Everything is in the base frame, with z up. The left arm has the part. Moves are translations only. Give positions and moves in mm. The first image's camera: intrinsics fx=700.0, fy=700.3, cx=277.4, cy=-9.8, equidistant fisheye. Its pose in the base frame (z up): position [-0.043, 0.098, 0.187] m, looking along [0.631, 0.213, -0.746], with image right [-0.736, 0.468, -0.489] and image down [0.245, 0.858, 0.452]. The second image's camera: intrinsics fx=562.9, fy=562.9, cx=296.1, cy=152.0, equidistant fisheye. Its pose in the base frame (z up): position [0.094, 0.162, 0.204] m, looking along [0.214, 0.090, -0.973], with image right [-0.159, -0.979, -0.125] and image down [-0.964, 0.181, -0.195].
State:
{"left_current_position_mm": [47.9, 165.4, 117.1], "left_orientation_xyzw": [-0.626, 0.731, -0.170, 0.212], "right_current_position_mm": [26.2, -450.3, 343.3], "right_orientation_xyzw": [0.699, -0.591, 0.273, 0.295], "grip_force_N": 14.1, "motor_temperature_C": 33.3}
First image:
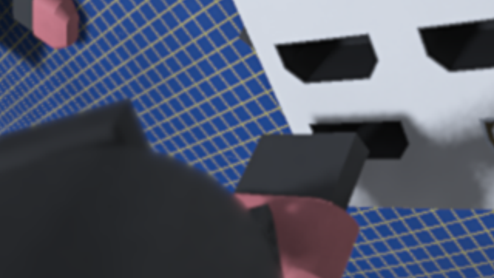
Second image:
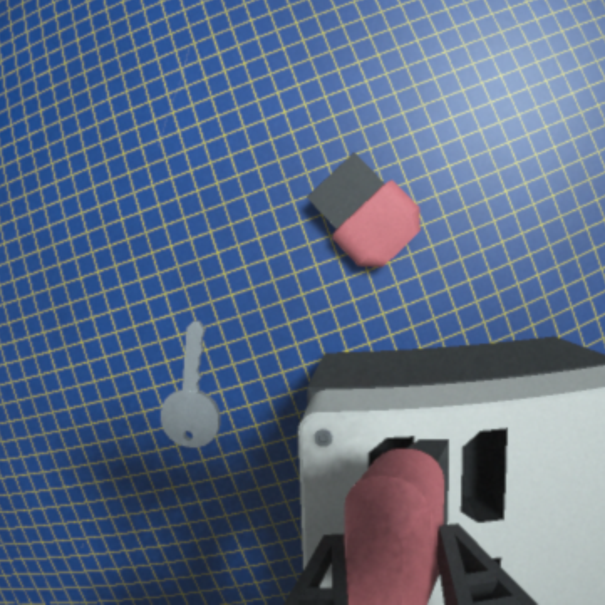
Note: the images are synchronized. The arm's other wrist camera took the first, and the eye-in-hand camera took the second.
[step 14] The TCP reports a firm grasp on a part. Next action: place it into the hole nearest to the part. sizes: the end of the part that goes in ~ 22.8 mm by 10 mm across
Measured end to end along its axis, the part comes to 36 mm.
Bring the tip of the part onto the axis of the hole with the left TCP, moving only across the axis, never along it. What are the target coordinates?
[46.1, 171.9, 117.1]
